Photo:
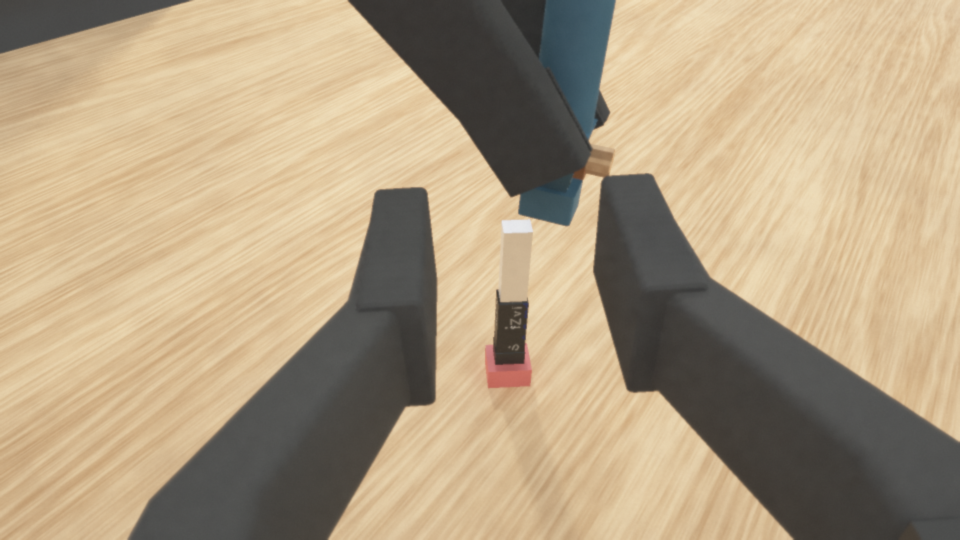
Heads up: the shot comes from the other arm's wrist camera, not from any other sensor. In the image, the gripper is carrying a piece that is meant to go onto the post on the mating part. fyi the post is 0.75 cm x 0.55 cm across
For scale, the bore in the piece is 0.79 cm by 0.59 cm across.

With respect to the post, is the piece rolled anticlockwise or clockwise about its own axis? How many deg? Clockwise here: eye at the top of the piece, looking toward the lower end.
clockwise, 24 degrees
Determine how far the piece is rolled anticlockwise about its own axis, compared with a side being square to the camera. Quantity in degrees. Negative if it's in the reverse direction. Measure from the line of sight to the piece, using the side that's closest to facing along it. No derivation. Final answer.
-10
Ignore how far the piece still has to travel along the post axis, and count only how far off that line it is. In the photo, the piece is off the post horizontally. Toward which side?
The right side
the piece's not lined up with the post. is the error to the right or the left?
to the right
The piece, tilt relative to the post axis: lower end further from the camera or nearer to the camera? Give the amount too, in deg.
nearer, 2 degrees
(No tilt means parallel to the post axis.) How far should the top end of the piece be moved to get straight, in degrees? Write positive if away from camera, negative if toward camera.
-2°
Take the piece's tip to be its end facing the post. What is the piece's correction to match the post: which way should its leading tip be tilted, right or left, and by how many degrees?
Right, 2 degrees
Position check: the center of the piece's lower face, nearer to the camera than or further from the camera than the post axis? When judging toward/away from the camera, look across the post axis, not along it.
nearer
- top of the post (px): (517, 226)
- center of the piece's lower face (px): (548, 210)
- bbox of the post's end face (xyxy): [501, 219, 533, 232]
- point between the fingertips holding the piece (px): (562, 152)
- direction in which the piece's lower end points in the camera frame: [-0.06, 0.79, 0.62]
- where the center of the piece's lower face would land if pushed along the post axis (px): (544, 243)
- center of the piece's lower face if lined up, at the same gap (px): (519, 193)
